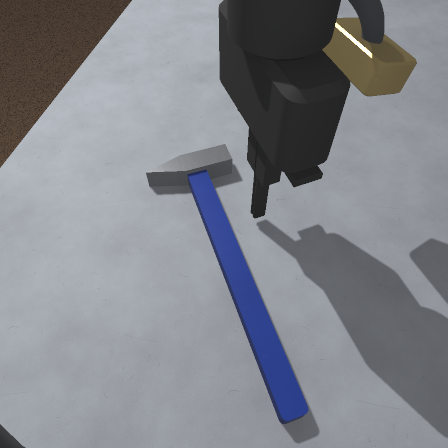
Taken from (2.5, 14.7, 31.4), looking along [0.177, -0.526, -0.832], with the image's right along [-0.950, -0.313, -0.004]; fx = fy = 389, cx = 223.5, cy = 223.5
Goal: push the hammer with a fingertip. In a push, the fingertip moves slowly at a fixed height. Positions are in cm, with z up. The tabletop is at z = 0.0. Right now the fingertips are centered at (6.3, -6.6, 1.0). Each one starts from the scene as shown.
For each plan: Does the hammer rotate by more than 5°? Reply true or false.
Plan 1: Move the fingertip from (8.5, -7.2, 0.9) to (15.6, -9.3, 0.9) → true
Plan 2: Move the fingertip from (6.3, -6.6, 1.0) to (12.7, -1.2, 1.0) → true
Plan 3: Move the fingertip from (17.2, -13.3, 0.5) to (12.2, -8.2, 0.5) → false
